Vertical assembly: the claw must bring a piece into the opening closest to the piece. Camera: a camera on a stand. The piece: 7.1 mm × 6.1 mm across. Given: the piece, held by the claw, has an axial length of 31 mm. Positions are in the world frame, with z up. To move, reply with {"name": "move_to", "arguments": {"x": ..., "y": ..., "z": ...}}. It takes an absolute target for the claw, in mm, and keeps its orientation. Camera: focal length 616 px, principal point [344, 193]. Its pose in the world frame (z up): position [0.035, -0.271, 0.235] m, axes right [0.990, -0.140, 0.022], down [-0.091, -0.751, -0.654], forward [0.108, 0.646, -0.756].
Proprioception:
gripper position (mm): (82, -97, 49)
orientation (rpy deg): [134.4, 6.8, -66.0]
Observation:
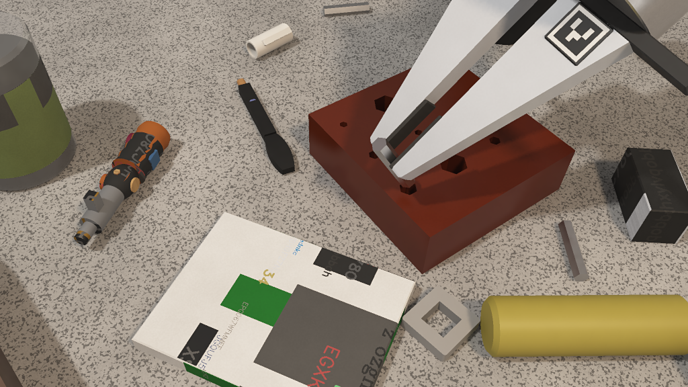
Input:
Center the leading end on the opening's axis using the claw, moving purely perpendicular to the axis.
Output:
{"name": "move_to", "arguments": {"x": 83, "y": -95, "z": 49}}
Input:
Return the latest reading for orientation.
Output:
[134.4, 6.8, -66.0]
